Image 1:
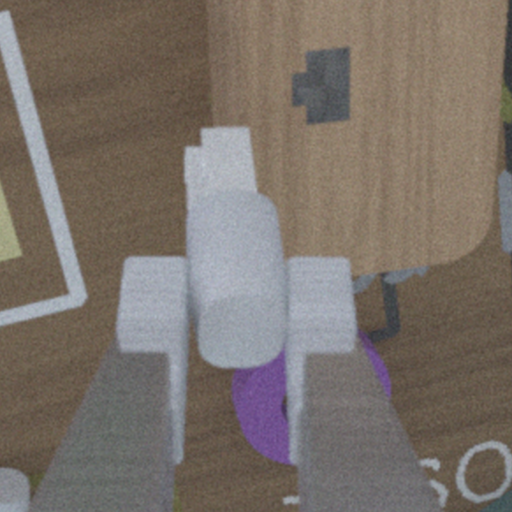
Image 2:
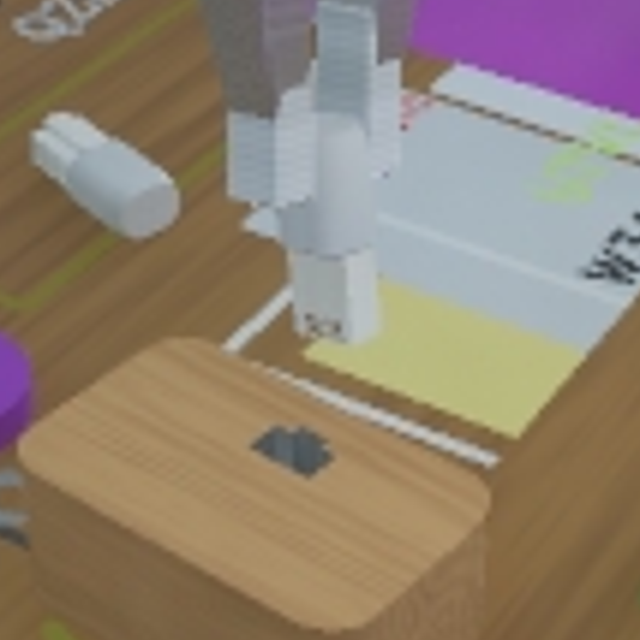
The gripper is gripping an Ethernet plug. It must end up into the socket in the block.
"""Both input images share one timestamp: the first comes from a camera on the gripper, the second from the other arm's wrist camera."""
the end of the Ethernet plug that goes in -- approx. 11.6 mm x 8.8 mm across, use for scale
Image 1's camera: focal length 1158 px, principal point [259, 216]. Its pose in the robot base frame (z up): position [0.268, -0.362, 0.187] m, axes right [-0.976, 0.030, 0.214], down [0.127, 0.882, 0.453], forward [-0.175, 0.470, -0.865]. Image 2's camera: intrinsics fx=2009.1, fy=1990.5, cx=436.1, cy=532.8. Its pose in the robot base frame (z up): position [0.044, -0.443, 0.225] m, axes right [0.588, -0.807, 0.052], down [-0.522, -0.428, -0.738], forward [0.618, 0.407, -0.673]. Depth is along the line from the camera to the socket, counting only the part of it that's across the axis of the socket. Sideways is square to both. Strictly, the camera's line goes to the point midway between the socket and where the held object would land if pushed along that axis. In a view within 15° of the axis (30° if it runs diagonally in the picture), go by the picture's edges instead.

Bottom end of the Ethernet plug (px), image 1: [223, 158]
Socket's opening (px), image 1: [328, 86]
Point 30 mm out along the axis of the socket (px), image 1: [390, 169]
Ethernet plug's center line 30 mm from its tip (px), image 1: [239, 312]
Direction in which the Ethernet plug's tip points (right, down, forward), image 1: [-0.09, -0.67, 0.73]
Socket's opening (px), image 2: [292, 451]
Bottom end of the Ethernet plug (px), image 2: [339, 333]
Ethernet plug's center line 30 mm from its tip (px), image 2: [318, 146]
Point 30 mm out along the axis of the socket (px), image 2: [293, 290]
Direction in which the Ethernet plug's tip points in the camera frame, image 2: [0.08, 0.88, 0.47]
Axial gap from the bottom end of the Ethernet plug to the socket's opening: 9.3 mm
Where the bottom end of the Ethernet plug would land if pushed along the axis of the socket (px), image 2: [338, 381]
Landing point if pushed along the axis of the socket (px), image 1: [212, 133]

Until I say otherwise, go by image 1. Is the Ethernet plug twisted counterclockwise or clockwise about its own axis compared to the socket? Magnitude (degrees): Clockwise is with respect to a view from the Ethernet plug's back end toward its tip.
Clockwise, 2 degrees

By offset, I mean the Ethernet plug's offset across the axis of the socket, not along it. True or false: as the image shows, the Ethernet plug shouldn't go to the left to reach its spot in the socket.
True

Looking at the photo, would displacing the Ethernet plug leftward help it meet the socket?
No

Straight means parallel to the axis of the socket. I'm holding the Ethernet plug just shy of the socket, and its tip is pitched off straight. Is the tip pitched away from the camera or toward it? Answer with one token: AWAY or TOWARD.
TOWARD

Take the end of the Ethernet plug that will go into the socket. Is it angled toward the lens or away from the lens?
Toward the lens

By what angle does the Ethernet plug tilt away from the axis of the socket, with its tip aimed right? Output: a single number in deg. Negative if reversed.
13

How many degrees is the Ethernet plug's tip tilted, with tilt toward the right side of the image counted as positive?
13°

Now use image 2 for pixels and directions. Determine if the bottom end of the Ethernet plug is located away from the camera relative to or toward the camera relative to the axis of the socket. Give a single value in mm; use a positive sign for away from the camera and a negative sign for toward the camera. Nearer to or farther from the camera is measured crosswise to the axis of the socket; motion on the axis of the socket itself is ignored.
17.6
